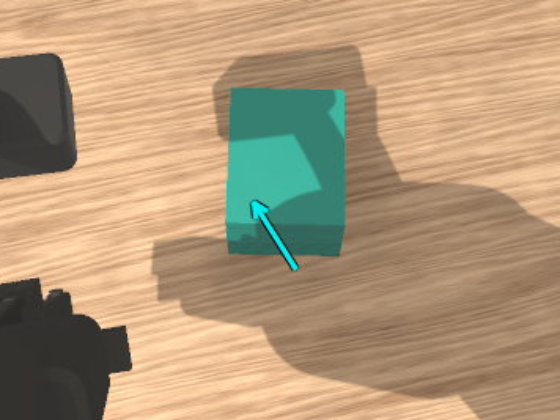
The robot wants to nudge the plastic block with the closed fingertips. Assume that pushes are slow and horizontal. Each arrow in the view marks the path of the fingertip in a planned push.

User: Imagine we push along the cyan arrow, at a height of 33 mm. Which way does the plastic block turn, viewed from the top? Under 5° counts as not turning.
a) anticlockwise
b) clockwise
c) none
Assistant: b
